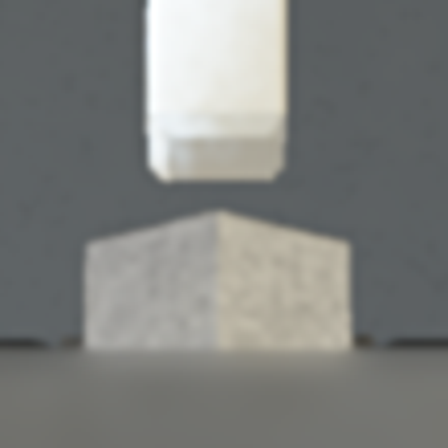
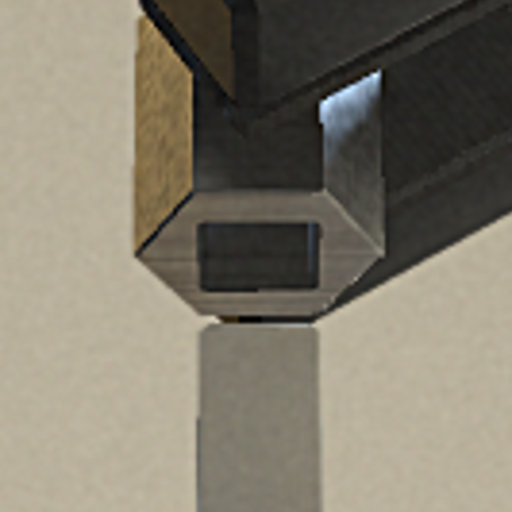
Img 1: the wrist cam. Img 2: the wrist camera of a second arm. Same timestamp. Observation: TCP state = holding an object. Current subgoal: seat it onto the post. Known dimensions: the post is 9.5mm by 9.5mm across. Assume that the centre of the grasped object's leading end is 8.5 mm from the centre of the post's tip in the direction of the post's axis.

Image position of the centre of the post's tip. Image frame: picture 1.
(217, 158)
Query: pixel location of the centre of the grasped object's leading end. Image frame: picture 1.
(217, 269)
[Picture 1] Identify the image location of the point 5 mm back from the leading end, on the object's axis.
(217, 336)
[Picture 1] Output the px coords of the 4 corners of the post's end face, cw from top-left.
(160, 133), (274, 133), (271, 181), (162, 181)
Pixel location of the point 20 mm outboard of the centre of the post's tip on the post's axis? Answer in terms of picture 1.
(217, 425)
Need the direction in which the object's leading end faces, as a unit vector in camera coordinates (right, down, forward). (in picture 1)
[0.01, -0.94, 0.34]
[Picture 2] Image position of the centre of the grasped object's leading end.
(258, 257)
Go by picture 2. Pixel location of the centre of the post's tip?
(259, 347)
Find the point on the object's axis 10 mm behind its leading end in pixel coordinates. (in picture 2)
(257, 154)
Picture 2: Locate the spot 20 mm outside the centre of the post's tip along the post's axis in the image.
(257, 139)
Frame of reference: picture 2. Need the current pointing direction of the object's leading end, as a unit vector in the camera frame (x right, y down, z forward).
[0.00, 0.92, -0.39]
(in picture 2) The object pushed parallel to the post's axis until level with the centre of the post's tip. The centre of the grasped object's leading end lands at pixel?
(259, 347)
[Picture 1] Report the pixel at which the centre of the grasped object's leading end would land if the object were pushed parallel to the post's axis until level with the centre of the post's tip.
(217, 158)
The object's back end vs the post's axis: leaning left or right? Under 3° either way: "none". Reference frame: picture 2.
none
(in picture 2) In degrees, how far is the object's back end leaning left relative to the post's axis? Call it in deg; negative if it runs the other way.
0
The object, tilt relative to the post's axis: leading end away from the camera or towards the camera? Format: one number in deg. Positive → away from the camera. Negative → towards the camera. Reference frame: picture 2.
0
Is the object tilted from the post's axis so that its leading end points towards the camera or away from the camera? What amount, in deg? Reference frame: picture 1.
0°
